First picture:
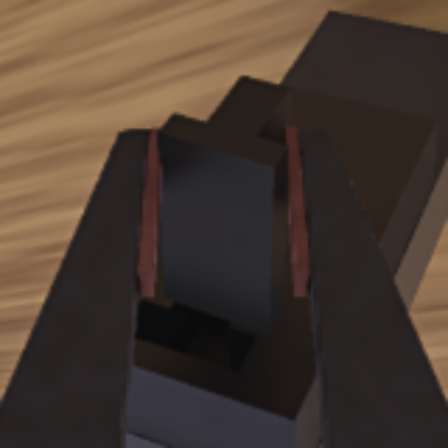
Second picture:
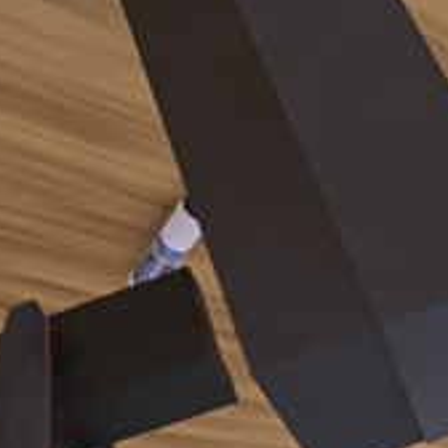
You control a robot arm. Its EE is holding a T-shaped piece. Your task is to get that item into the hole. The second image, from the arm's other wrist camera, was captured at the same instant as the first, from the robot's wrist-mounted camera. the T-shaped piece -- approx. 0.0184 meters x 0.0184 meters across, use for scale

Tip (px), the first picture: [240, 277]
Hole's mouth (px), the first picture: [205, 305]
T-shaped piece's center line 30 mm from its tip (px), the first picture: [241, 131]
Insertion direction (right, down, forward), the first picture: [0.05, 0.83, 0.55]
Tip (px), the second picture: [209, 326]
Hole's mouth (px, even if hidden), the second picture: [258, 343]
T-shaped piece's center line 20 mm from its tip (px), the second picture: [88, 368]
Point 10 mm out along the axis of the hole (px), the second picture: [198, 367]
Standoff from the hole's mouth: 5.5 mm
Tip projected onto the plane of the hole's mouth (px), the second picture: [243, 313]
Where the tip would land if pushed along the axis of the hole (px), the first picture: [241, 301]

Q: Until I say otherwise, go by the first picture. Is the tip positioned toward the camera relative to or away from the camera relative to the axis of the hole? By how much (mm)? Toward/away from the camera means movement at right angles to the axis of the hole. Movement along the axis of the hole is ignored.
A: Away, 0.3 mm

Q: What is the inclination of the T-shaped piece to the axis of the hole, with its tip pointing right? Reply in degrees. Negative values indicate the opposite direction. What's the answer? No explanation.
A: -3

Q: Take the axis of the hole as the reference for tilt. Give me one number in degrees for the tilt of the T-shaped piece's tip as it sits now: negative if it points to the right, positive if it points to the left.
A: +3°
